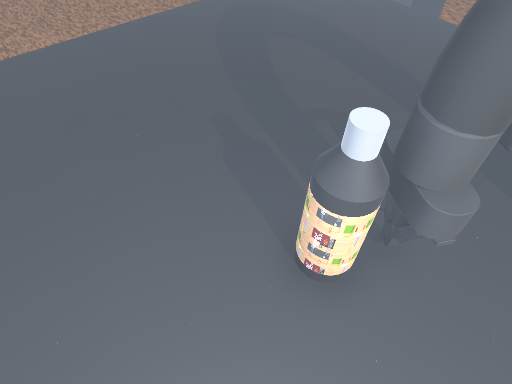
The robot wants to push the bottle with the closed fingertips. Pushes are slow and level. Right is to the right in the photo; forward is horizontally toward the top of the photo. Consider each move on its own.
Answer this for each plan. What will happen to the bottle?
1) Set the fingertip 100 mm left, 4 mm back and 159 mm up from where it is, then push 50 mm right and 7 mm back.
It starts to tip over.
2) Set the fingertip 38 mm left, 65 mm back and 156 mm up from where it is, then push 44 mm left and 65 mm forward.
It starts to tip over.
